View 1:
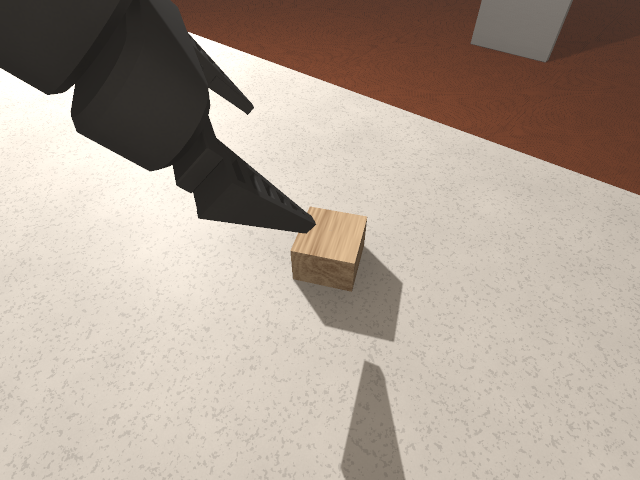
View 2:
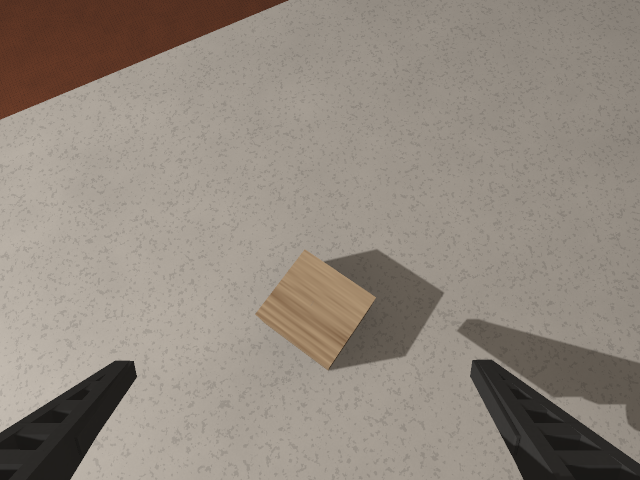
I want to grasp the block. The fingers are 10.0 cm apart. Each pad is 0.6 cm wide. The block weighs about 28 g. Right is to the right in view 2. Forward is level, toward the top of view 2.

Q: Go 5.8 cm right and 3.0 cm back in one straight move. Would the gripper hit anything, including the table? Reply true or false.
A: false
